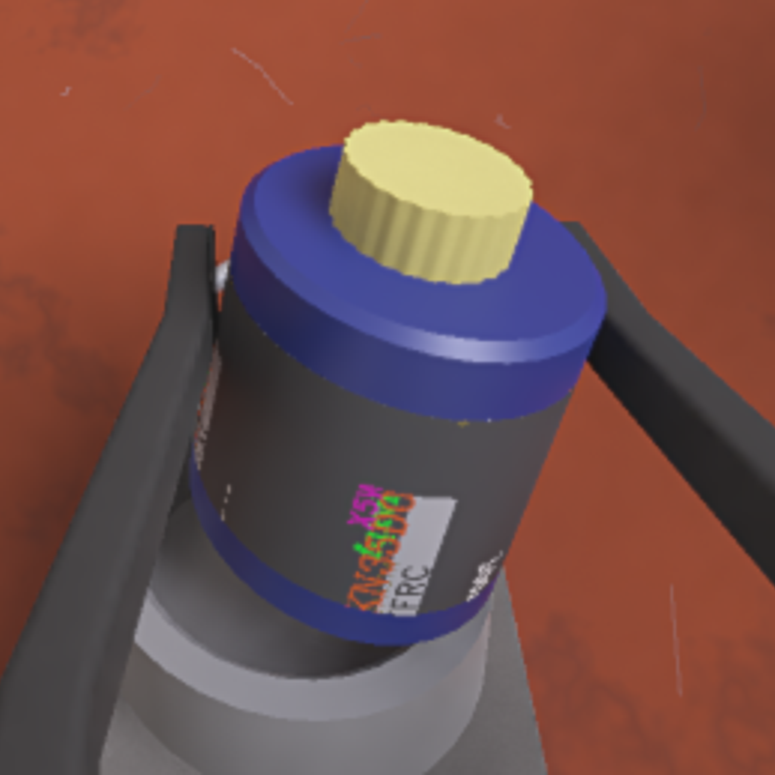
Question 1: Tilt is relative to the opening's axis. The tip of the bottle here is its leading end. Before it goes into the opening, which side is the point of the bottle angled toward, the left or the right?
It's angled toward the left.
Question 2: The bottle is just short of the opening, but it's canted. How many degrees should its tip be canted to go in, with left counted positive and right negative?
-11°
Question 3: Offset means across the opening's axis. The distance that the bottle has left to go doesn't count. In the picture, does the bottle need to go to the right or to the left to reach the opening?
It needs to go to the left.
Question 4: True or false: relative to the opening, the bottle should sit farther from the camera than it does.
True
